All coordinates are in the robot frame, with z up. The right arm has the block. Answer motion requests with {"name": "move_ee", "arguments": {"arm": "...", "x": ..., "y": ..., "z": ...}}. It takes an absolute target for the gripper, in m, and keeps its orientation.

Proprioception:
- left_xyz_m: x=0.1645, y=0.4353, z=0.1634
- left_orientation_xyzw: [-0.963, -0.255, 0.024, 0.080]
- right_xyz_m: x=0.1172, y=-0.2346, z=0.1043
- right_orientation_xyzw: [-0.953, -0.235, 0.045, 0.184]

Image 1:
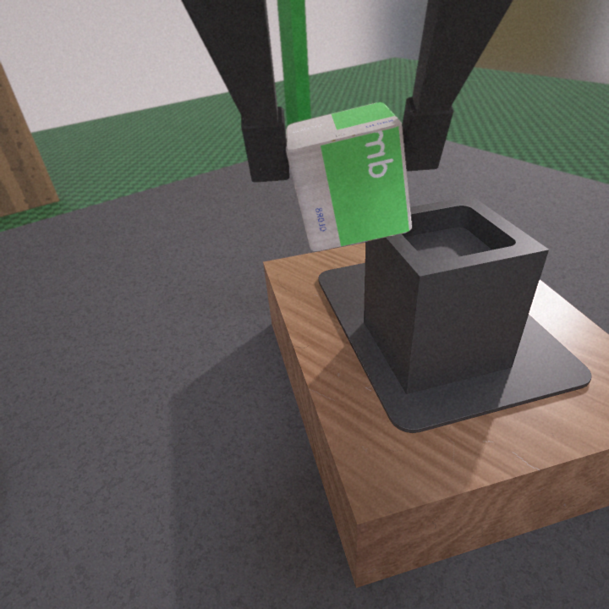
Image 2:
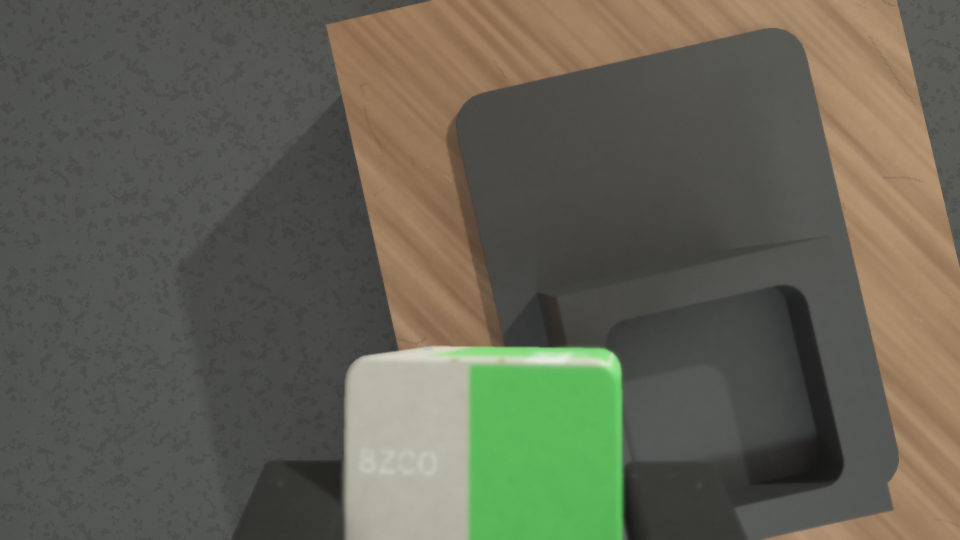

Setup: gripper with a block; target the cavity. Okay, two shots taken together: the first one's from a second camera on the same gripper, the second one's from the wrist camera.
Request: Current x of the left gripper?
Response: 0.1645 m
